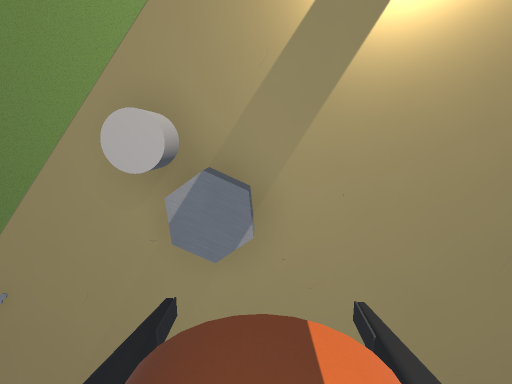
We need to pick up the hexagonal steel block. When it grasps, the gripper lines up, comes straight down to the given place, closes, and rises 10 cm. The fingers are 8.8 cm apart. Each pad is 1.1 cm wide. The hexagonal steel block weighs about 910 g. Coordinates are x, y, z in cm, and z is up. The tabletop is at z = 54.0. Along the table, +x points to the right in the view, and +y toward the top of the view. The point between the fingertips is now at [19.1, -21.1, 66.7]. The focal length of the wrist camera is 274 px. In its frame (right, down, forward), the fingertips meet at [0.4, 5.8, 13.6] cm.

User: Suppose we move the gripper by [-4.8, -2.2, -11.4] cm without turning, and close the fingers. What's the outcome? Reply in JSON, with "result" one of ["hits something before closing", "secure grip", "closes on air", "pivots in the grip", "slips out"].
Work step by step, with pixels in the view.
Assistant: Open fingertips: [165, 253] and [259, 255]
Their height above the table: 1.3 cm
Way in: clear.
The fingers overlap it by 1.3 cm from their tips.
They meet a corner or a slope.
That's too steep for friction to hold.
Answer: {"result": "slips out"}

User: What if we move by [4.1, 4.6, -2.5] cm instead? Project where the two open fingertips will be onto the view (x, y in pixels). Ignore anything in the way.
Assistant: [260, 207] and [421, 208]

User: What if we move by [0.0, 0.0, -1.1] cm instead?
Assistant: [183, 294] and [346, 297]

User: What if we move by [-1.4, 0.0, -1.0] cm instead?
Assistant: [157, 295] and [321, 298]
